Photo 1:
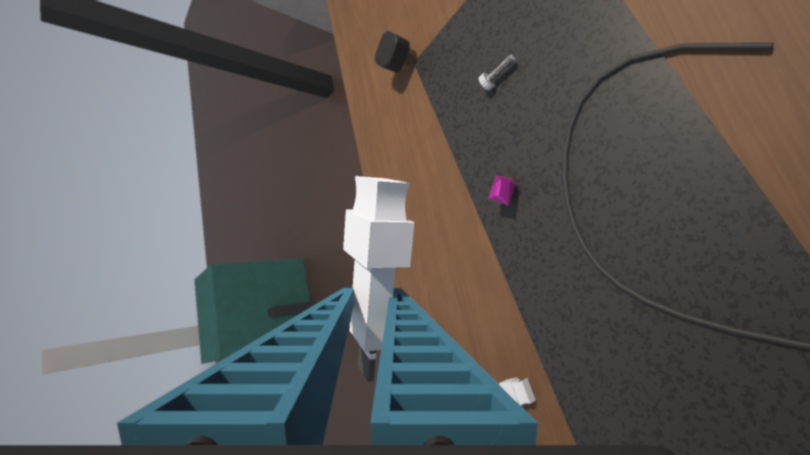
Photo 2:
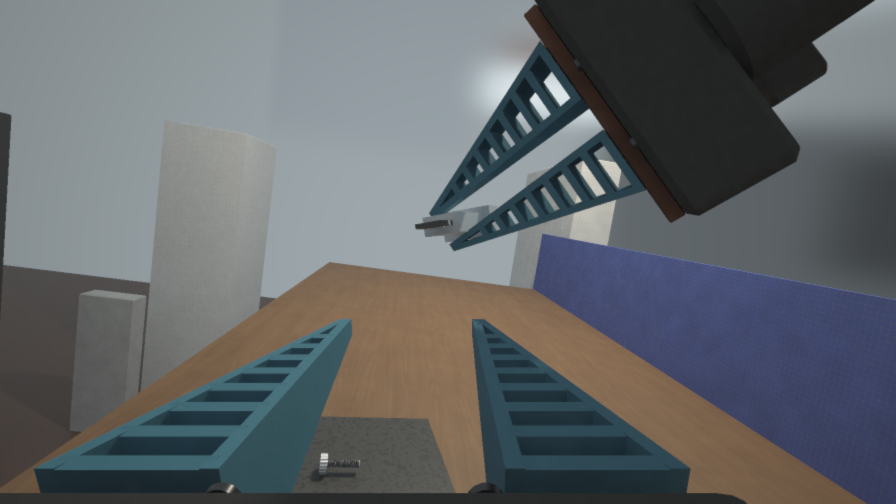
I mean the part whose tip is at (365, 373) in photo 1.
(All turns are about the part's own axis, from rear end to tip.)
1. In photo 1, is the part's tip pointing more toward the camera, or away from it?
Away
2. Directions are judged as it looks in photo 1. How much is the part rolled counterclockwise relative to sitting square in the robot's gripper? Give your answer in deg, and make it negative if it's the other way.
+25.0
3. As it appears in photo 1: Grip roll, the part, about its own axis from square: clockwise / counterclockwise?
Counterclockwise
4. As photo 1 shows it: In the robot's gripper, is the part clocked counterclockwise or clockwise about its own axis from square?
Counterclockwise
